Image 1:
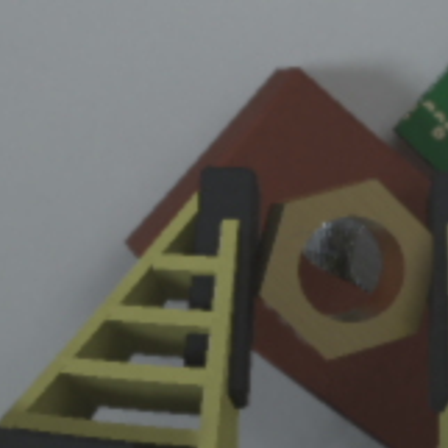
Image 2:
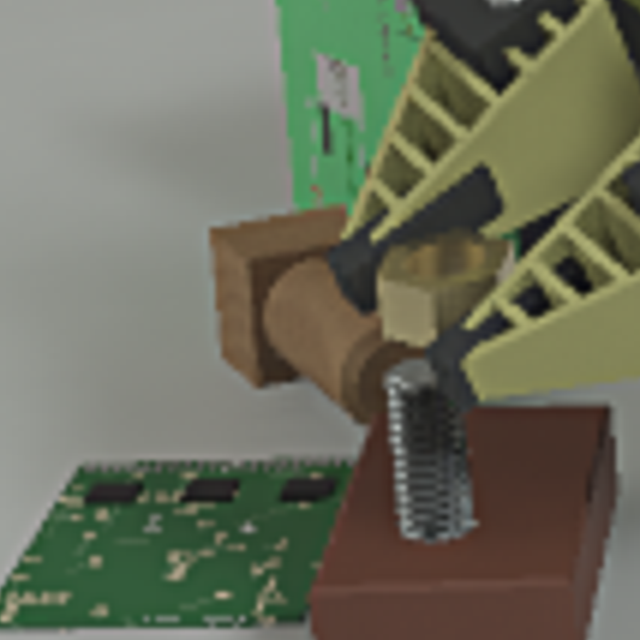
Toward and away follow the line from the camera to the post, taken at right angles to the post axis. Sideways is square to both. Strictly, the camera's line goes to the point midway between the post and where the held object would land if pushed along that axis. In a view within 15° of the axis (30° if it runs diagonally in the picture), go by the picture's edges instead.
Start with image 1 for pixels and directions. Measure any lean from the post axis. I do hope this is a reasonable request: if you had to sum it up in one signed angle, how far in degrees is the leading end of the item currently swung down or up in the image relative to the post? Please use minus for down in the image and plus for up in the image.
-3°
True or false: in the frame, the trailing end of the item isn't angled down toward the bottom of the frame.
True
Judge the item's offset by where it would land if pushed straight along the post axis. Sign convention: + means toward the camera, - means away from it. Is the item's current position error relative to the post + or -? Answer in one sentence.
The error is +.
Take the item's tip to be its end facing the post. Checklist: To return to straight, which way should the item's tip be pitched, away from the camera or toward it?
The tip should be pitched 6° toward the camera.
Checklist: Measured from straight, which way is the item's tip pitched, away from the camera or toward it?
The tip is pitched 6° away from the camera.
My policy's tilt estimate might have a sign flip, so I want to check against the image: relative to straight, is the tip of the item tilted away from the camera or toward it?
The tip is tilted away from the camera.
